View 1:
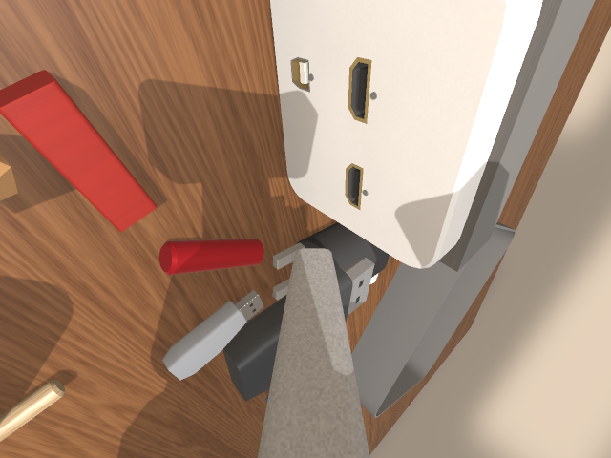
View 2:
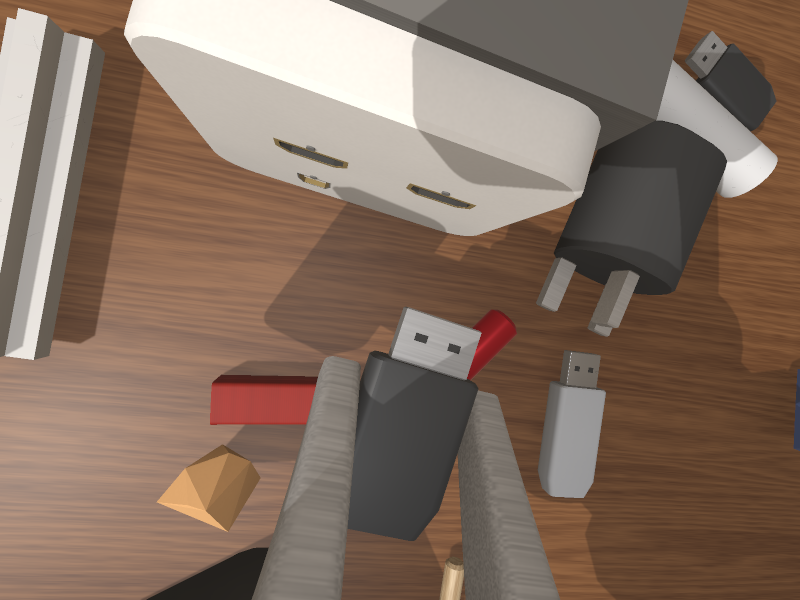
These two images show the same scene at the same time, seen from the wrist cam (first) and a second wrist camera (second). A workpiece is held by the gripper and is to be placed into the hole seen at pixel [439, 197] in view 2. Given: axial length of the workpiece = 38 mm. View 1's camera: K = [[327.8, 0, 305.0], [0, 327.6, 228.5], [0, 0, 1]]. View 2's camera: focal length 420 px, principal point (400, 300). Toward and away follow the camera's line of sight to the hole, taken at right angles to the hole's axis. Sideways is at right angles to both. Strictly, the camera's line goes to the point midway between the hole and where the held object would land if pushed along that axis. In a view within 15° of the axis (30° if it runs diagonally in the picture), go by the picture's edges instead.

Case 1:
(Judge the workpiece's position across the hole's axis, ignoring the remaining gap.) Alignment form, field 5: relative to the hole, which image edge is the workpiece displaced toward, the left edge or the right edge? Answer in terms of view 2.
Right edge
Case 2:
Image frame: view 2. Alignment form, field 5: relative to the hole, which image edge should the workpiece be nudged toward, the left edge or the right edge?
Left edge
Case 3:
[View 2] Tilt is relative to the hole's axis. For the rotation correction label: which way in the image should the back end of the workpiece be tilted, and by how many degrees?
Right, 3°
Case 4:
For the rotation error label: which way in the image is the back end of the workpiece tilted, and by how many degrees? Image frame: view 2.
Left, 3°
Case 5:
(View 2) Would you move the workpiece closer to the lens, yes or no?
No
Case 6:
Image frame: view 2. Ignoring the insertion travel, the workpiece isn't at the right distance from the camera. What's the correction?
Move it farther from the camera.
